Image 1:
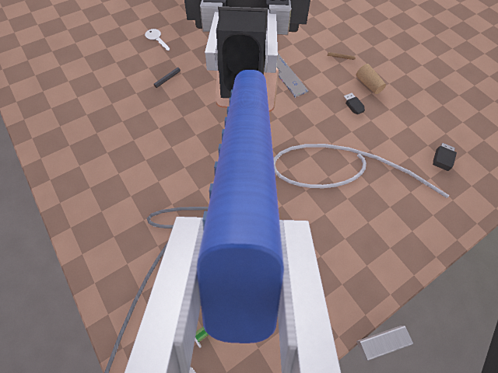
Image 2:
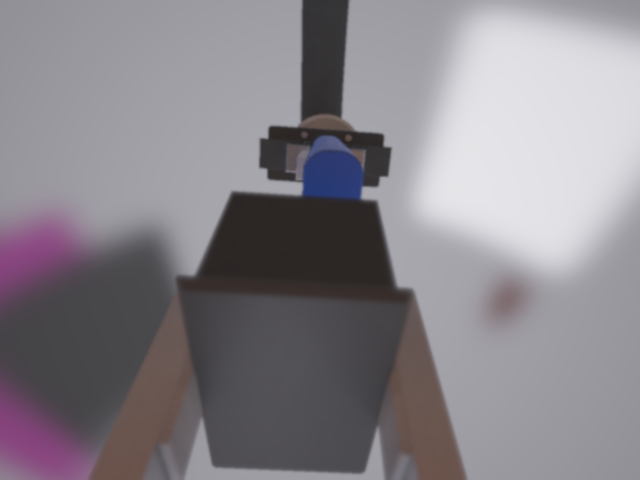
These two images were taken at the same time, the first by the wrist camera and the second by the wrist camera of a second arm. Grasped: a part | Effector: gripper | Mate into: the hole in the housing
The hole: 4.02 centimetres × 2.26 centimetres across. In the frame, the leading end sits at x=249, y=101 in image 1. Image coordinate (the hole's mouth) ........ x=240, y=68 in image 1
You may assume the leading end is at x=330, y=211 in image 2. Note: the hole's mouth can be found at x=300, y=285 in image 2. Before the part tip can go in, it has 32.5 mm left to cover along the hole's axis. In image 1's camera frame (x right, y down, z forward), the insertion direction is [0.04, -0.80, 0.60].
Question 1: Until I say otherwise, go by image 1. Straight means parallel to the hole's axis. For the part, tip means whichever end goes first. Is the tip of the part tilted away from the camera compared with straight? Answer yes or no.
yes

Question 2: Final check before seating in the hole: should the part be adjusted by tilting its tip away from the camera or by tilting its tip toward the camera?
It should be adjusted by tilting its tip 18° toward the camera.

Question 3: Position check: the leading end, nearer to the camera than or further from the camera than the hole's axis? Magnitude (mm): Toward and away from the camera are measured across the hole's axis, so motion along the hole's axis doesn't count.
0.5 mm further

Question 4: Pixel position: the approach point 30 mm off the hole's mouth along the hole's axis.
x=237, y=97

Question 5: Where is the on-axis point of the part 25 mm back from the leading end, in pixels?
x=249, y=118

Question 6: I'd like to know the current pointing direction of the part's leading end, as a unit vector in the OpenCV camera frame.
[0.02, -0.58, 0.82]

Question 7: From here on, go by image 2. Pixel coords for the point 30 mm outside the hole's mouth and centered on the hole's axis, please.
x=306, y=217

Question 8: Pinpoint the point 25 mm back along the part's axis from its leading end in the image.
x=329, y=195

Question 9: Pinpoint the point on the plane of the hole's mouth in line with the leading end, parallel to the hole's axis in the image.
x=332, y=283

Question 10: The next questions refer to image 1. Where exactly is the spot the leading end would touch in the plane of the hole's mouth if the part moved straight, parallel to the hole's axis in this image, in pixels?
x=251, y=70
